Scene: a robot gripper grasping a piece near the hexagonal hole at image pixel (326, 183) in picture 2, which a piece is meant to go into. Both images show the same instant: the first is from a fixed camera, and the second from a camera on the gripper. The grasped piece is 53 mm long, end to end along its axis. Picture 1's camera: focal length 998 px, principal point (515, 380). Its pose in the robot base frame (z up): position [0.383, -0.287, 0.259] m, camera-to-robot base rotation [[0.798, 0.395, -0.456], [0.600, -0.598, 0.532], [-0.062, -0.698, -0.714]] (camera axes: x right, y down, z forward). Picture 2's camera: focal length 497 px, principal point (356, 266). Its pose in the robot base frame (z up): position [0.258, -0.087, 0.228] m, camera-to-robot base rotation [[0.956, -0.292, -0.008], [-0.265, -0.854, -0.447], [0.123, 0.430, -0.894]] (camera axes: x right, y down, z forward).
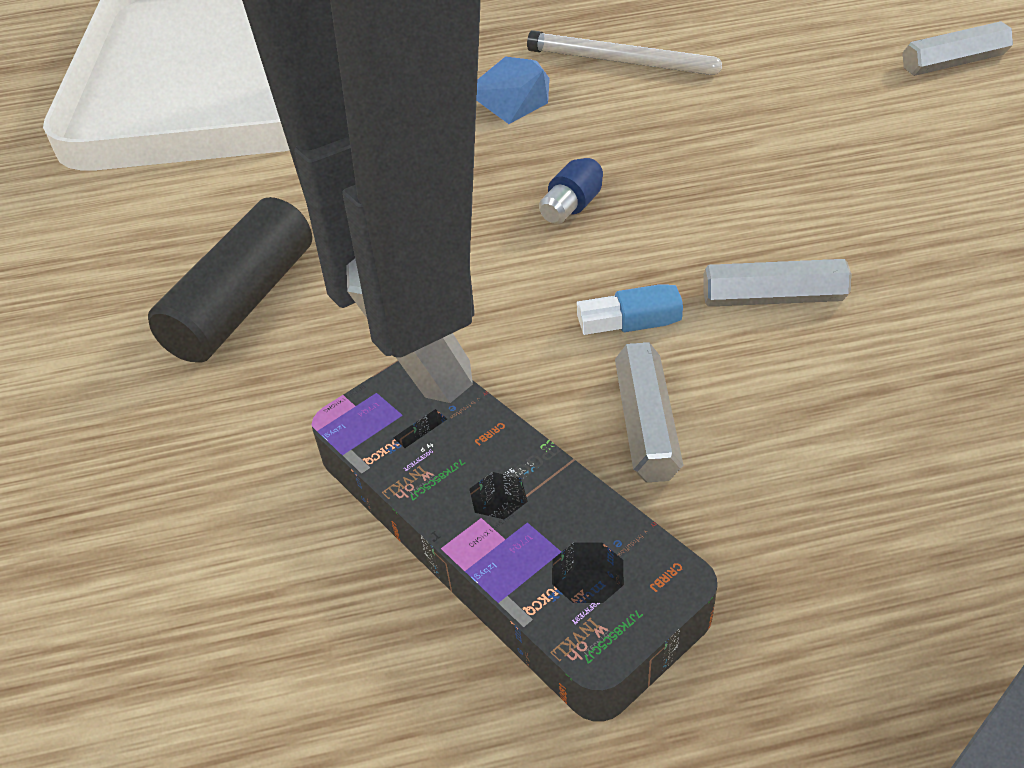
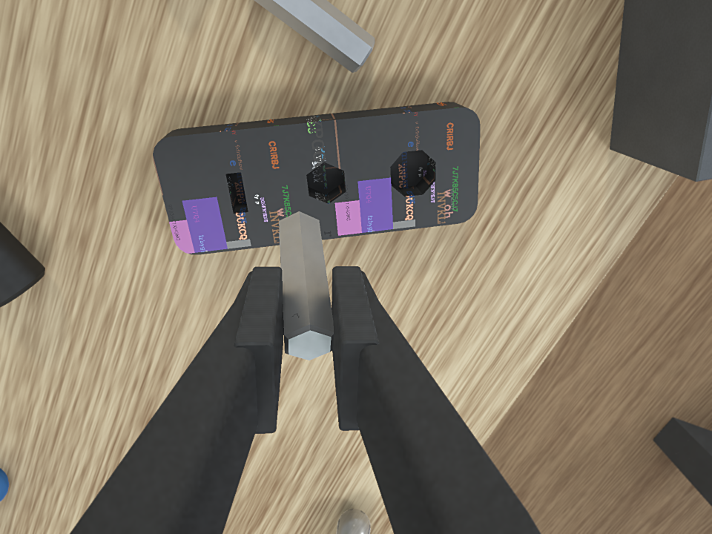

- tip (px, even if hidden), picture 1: (449, 381)
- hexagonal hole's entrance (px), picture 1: (498, 495)
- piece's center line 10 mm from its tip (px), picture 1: (436, 362)
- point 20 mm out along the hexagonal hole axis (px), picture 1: (493, 452)
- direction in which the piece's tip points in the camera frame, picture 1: [0.29, 0.51, 0.81]
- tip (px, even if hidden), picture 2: (298, 227)
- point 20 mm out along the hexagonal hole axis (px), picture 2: (329, 197)
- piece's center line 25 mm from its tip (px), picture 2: (303, 276)
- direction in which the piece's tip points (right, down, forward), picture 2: [-0.14, -0.68, 0.72]
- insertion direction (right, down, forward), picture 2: [-0.12, -0.43, 0.89]
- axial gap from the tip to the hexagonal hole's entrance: 42.3 mm
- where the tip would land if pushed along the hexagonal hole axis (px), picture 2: (296, 192)
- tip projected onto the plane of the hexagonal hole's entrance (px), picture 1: (463, 475)
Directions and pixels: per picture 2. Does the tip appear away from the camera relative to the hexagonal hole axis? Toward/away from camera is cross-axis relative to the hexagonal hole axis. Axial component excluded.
yes
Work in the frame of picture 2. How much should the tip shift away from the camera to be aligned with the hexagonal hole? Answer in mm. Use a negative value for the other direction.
-2.3
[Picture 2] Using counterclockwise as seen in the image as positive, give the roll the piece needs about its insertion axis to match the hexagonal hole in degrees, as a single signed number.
7
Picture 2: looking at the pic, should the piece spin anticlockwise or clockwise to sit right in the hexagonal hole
anticlockwise
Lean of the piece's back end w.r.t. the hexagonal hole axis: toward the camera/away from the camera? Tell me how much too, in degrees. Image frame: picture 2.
18° away
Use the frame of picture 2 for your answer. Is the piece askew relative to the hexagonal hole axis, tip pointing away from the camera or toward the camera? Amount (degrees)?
18° toward
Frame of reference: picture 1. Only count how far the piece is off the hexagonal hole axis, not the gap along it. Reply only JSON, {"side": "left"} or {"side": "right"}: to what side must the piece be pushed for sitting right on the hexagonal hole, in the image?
{"side": "right"}
